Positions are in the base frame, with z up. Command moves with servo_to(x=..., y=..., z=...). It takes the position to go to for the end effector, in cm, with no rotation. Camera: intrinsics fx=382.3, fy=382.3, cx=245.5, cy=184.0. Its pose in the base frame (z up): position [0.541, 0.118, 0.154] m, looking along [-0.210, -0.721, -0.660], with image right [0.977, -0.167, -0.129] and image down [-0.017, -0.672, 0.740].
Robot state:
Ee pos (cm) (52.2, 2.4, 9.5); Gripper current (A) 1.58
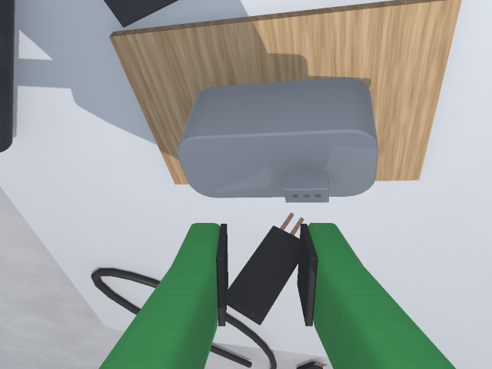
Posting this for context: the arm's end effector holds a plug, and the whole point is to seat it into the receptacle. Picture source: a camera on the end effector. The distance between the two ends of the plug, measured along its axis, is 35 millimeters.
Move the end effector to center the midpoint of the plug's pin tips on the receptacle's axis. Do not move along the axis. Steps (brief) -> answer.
Now at (52.2, 2.4, 9.5)
Move by (0.1, 0.4, 0.0)
x: 52.2 + 0.1 = 52.3
y: 2.4 + 0.4 = 2.8
z: 9.5 + 0.0 = 9.5
Final answer: servo_to(x=52.3, y=2.8, z=9.5)
